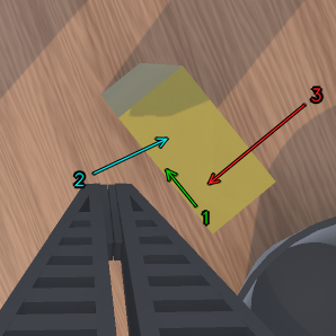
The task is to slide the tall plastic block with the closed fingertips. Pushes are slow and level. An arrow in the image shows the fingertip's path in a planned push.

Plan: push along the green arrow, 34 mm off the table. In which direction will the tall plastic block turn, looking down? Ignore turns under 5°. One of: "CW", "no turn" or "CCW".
CW

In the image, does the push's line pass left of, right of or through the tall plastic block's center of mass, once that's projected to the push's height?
Left of it

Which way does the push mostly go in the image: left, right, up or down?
up

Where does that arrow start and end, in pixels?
From (195, 206) to (166, 170)
